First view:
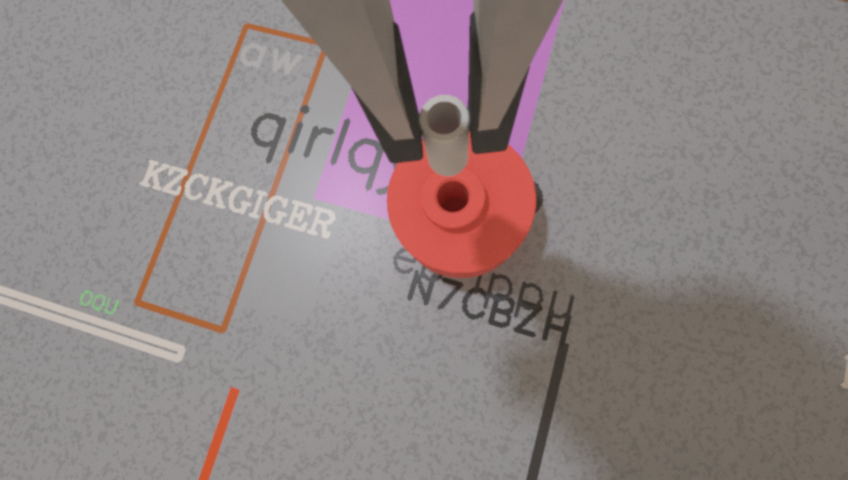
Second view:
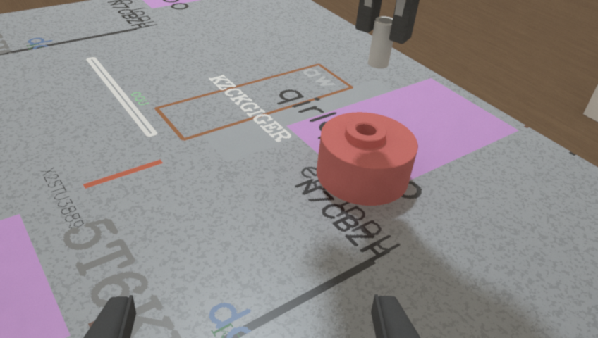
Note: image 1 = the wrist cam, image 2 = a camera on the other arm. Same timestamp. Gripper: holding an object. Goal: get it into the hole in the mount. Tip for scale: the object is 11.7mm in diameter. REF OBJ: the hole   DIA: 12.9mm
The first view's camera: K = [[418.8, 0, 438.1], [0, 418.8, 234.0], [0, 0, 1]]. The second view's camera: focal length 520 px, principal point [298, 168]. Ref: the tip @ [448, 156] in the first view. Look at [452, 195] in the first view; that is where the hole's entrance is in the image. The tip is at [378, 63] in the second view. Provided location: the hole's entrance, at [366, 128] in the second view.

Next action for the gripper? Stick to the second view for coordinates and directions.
It's lined up and straight, so guide it straight in.
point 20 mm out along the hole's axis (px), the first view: [451, 181]
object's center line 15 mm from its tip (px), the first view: [445, 136]
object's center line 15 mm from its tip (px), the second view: [382, 39]
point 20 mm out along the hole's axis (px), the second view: [371, 100]
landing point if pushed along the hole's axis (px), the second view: [365, 128]
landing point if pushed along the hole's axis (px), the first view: [452, 196]
